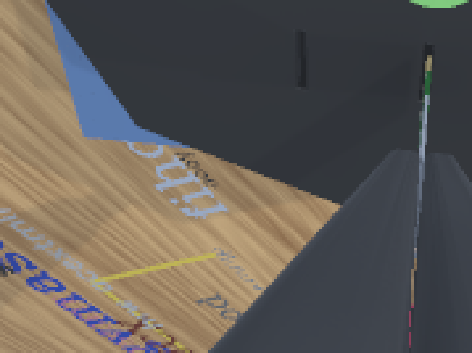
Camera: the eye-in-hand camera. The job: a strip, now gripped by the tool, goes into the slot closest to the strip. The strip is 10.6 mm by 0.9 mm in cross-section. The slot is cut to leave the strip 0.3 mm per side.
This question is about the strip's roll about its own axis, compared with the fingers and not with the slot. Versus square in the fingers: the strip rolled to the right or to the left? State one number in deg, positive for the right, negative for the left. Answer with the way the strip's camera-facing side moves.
0
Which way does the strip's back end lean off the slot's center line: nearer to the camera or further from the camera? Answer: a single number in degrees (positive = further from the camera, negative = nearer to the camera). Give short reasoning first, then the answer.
Tip at (426, 83)
30 mm back along its center line: (417, 212)
If it were straight, that would be at (416, 212)
The difference has a component of 0.1 px nearer to the camera
At about 5.04 px/mm, that's 0.1 / 5.04 = 0.0 mm
Its back end leans asin(0.0 / 30) = 0° that way
So: 0
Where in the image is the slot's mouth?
(426, 74)
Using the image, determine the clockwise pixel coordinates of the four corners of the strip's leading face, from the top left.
(426, 55), (432, 56), (426, 109), (421, 108)
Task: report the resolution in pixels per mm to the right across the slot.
6.0
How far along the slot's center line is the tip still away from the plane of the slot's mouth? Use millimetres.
2.5 mm
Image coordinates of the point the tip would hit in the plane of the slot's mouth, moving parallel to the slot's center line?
(427, 74)
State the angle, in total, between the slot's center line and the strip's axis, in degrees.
0 degrees
